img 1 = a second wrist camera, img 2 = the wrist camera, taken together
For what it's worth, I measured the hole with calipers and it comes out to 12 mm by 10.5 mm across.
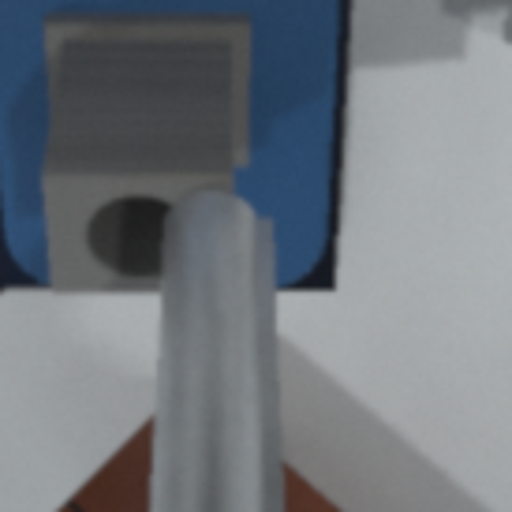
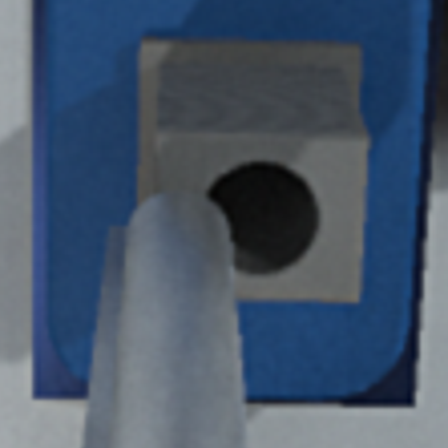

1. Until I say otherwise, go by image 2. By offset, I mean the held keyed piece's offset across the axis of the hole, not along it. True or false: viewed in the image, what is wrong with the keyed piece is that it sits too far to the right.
False
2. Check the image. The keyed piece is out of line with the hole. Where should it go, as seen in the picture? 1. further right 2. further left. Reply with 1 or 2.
1
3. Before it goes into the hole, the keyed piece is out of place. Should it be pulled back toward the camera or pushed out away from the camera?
Pulled back
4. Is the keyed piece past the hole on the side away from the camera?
Yes
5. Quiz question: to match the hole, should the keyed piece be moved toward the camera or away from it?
Toward it
